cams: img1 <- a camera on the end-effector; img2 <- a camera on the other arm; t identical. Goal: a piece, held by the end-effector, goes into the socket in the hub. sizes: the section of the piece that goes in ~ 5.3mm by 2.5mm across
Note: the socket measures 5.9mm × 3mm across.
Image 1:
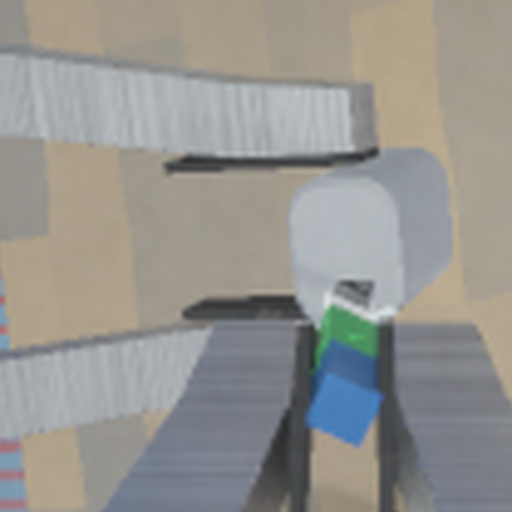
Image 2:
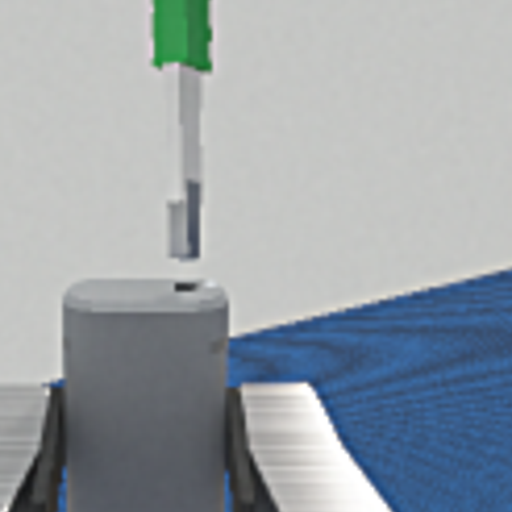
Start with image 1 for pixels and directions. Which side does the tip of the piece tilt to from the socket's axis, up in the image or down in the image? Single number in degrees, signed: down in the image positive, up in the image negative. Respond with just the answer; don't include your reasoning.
2.8
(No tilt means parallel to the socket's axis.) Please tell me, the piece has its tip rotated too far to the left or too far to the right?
Too far to the left.
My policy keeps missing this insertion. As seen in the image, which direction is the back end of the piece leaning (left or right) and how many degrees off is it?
Right, 16.4 degrees
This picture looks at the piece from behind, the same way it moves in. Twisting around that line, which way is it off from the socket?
Clockwise.
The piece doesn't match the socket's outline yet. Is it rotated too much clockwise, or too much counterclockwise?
It's rotated too much clockwise.
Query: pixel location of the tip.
(348,297)
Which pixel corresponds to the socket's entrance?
(356,291)
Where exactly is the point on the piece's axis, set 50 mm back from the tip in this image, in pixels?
(345,377)
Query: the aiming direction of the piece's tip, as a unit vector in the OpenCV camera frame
[0.01, -0.24, 0.97]
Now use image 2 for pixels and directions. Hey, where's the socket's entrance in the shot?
(186,286)
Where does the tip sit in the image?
(186,258)
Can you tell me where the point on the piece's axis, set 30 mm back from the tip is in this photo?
(182,32)
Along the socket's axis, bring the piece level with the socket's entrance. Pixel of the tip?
(186,286)
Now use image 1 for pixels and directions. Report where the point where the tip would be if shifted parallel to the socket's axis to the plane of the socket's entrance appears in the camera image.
(356,291)
